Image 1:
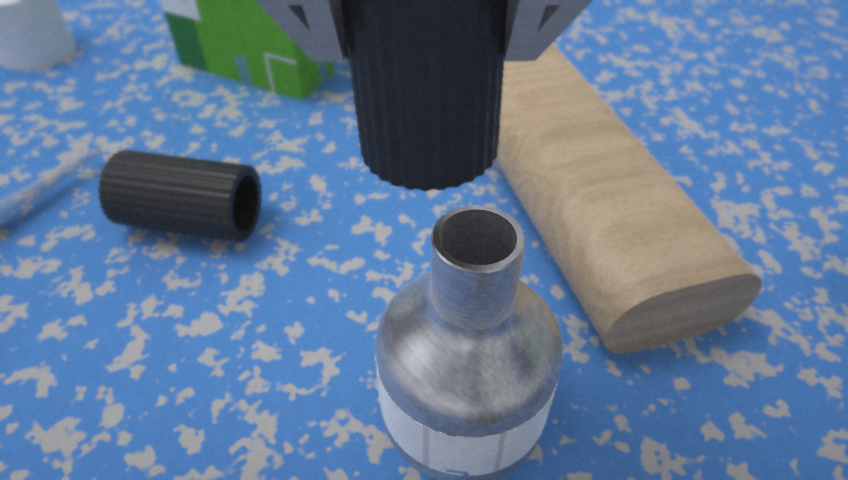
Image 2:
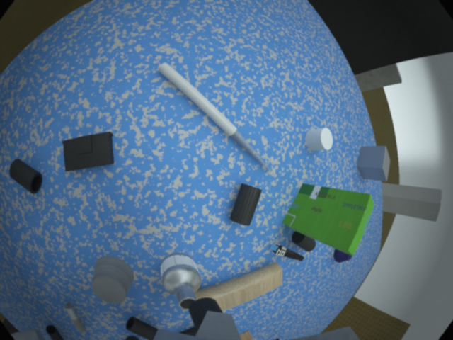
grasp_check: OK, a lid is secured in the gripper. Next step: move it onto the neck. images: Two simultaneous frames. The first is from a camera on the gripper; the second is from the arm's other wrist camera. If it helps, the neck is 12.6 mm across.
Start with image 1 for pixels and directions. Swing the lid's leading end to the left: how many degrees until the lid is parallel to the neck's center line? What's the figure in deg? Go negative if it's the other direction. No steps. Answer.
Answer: 2
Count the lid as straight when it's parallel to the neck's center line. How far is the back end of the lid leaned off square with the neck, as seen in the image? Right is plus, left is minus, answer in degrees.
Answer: -2°
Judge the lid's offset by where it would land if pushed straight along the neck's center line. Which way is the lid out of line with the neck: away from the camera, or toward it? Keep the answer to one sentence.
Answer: It is out of line away from the camera.
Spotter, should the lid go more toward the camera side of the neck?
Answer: Yes
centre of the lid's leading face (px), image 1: (429, 146)
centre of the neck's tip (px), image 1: (478, 236)
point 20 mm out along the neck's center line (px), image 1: (490, 108)
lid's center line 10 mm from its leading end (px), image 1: (427, 76)
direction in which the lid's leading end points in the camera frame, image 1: [0.03, 0.71, 0.71]
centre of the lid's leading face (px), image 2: (203, 307)
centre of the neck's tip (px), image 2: (188, 304)
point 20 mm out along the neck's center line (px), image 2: (196, 327)
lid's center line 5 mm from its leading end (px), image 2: (205, 313)
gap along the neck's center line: 9.9 mm
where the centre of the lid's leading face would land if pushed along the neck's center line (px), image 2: (198, 296)
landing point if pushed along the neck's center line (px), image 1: (429, 203)
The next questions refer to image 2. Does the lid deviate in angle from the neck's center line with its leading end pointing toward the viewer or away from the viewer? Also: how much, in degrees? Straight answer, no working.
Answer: 1 degree away
